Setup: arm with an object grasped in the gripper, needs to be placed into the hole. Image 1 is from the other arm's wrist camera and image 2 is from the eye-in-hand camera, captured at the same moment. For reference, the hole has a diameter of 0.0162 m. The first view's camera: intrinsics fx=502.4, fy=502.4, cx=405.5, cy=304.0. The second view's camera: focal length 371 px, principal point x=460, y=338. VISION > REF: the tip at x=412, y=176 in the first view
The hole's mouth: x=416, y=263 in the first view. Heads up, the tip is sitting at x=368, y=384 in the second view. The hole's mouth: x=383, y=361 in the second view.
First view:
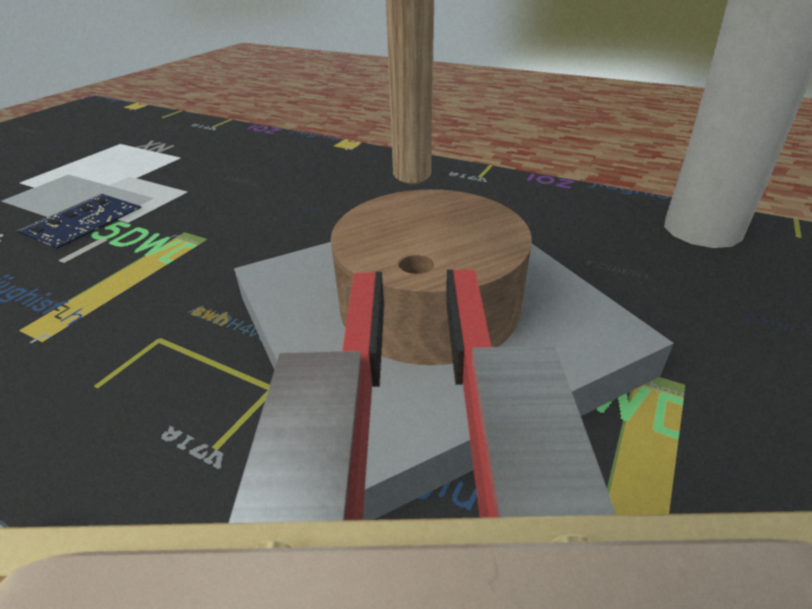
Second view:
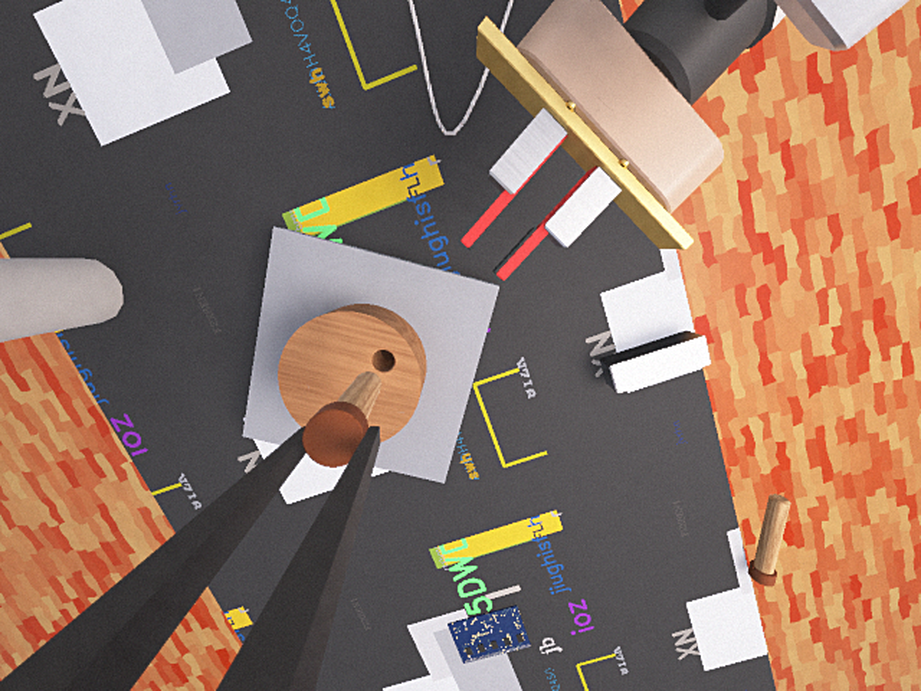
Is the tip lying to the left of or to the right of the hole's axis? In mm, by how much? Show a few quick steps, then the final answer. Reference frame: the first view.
Tip at x=412, y=176, hole at x=416, y=263
Gap along the axis ≈ 41.8 mm
Pushed straight in, it lands at x=413, y=261
Its miss has a component of 3.1 px to the left
Scale that way ≈ 2.16 px/mm
Offset = 3.1 / 2.16 = 1.4 mm
So: 1.4 mm left

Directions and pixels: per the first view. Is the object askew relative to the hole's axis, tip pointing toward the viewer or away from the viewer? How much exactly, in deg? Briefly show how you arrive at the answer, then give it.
If it were straight, the object would be seen about 66° from end-on
It's seen about 57° from end-on
Its back end leans 66 - 57 = 9° toward the viewer, so its tip points away from the viewer
So: 9° away

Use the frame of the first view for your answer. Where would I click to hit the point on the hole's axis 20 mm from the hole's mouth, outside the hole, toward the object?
x=416, y=224

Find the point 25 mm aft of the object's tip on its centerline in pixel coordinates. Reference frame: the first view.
x=411, y=118

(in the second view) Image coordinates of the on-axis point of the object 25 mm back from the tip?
x=361, y=394

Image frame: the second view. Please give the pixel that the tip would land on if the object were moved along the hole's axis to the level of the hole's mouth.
x=383, y=364

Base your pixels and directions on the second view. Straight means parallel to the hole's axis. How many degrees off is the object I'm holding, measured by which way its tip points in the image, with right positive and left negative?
-6°

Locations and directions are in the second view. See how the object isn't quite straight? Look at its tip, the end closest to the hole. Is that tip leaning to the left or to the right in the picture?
Left

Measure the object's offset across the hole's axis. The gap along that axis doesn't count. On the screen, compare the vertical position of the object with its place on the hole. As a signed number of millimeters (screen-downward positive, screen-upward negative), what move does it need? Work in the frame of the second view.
-2.1 mm
